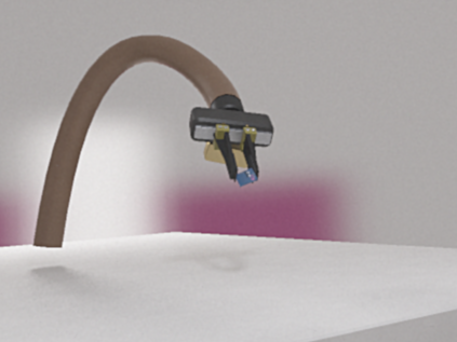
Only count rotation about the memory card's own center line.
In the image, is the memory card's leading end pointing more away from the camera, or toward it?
toward
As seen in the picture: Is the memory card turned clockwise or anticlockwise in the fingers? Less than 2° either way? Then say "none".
anticlockwise
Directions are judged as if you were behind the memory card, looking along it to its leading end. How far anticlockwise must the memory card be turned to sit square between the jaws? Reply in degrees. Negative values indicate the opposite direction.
27
